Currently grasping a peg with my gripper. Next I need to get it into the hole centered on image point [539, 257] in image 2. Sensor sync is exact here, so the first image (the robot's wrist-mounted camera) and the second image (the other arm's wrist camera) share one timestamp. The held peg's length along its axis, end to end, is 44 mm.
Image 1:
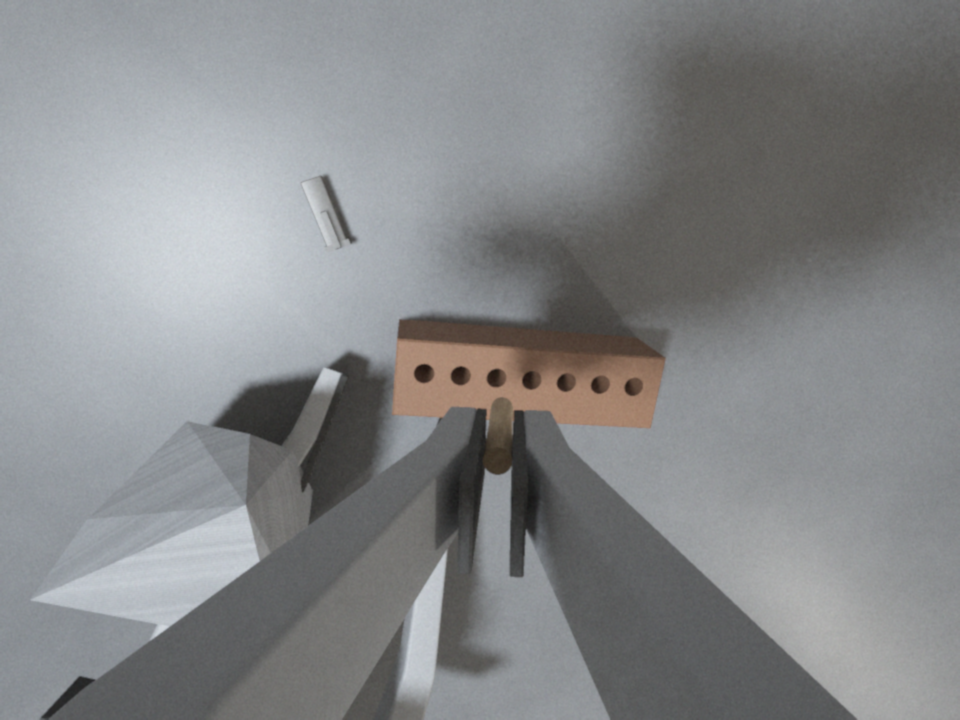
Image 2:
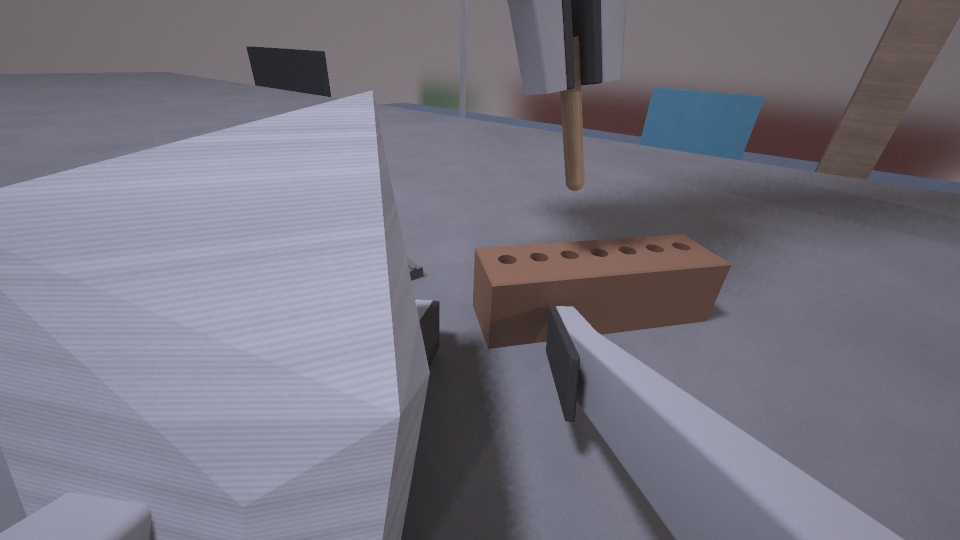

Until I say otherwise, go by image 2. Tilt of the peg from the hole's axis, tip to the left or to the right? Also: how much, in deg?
Right, 12 deg
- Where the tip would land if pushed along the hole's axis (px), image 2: x=564, y=254

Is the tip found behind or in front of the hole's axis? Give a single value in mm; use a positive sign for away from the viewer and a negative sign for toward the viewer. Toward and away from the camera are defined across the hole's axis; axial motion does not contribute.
+4.8

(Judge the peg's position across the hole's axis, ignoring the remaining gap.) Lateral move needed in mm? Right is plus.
-8.7 mm

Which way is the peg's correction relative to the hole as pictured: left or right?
Left
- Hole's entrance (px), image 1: x=460, y=375
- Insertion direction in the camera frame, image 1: [-0.11, -0.31, 0.94]
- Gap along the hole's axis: 24.2 mm
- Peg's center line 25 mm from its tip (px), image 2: x=571, y=110
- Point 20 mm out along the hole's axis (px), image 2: x=546, y=204
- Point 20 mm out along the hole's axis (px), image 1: x=466, y=398
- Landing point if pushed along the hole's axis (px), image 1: x=490, y=376
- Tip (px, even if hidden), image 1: x=502, y=405
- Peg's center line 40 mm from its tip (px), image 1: x=498, y=454

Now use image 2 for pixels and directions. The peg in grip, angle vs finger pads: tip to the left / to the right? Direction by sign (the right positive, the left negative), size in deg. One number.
0
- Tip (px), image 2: x=575, y=190

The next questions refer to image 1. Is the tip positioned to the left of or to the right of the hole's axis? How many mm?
Right, 9.3 mm

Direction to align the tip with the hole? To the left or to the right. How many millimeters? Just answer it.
Left, 9.3 mm
